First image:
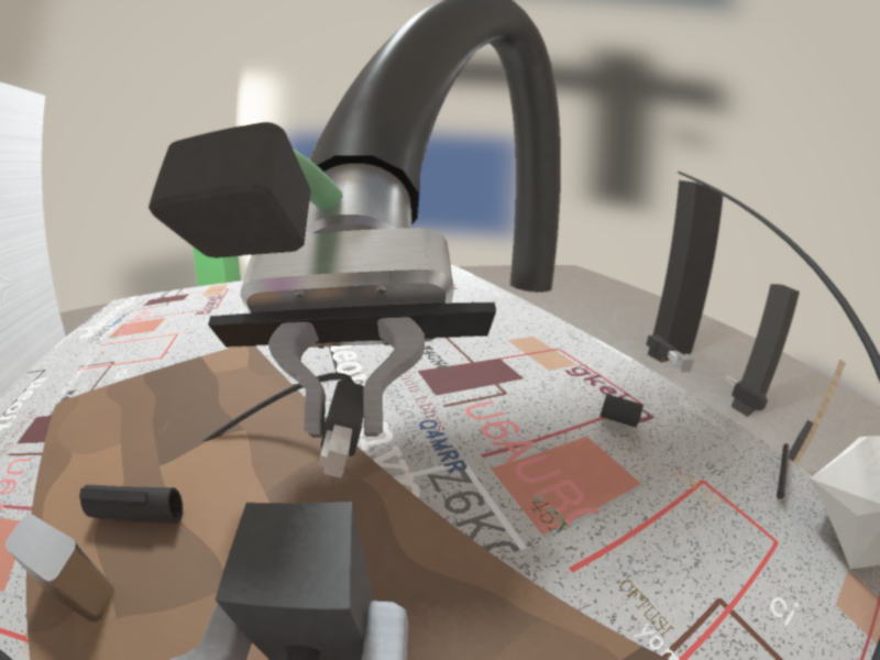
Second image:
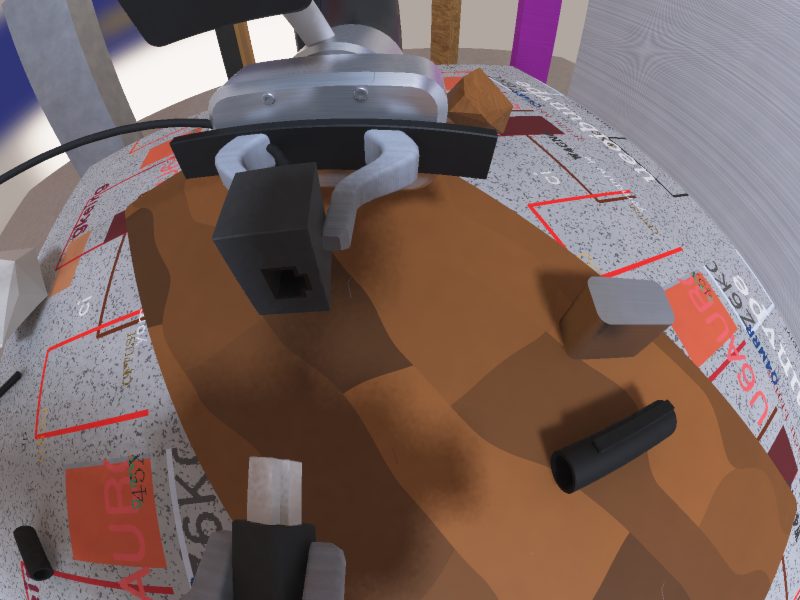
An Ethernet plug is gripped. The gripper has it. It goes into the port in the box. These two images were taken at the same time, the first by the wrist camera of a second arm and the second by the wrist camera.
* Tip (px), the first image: (335, 464)
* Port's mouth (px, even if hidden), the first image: (311, 558)
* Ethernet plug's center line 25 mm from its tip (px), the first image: (343, 423)
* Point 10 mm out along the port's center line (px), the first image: (315, 528)
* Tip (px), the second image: (276, 460)
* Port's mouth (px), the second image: (284, 283)
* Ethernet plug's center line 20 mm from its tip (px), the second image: (274, 543)
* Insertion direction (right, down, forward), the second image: [-0.08, -0.87, 0.49]
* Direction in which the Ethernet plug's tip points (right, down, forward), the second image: [-0.03, -0.86, 0.51]
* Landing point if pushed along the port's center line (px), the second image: (284, 296)
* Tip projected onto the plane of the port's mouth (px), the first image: (324, 572)
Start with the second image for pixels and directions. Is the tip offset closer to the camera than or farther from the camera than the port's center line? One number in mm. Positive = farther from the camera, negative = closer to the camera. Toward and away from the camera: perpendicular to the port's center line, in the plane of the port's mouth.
+6
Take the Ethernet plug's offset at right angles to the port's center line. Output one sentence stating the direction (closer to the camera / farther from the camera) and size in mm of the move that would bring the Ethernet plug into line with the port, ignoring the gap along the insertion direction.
Move it 6 mm closer to the camera.
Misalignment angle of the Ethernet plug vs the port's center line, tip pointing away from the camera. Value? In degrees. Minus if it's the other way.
+0.6
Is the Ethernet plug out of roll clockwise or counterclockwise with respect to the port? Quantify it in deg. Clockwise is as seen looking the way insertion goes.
19.0° counterclockwise
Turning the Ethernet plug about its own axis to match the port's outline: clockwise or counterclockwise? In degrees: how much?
19.0° clockwise
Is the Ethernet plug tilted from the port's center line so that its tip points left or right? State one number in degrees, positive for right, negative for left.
+3.4
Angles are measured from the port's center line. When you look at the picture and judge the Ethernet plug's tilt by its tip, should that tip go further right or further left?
The tip should go further left.
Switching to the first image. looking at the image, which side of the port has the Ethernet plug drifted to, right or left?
right
